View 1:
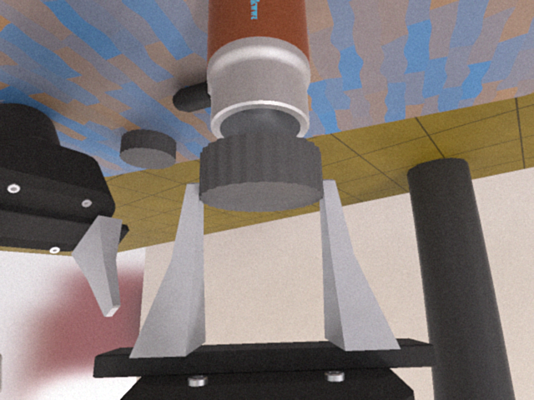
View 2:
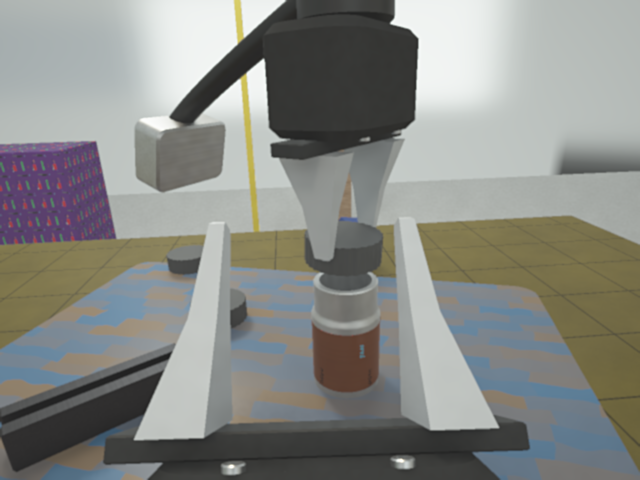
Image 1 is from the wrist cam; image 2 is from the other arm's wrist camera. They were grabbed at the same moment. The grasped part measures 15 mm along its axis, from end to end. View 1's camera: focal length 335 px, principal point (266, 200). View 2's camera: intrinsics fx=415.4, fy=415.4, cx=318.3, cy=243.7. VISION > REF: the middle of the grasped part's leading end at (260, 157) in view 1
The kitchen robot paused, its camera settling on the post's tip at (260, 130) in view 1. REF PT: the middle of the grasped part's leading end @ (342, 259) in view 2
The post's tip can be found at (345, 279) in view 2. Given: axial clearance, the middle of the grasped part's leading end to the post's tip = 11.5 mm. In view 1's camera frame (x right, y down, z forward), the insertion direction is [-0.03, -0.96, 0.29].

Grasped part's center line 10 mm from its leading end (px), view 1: (261, 185)
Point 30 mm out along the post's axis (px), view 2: (345, 227)
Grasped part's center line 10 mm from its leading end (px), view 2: (343, 242)
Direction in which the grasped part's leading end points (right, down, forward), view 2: [-0.01, 0.93, 0.38]
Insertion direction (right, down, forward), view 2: [0.03, 0.94, 0.35]
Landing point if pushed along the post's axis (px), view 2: (343, 278)
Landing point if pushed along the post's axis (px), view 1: (259, 128)

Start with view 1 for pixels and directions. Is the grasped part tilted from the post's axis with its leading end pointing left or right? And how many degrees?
0.3 degrees right

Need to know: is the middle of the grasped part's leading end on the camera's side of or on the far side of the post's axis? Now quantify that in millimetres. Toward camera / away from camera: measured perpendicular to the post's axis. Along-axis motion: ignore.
1.5 mm to the camera's side

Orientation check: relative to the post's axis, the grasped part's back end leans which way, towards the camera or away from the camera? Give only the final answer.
Away

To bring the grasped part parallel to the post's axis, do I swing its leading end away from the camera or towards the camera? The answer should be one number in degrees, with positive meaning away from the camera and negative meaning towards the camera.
+3.0

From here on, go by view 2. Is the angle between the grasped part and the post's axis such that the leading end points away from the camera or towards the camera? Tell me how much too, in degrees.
1.8 degrees away

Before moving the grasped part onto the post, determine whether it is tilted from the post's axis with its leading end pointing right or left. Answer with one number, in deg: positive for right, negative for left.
-2.4

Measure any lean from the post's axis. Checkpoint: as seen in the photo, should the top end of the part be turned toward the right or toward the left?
left
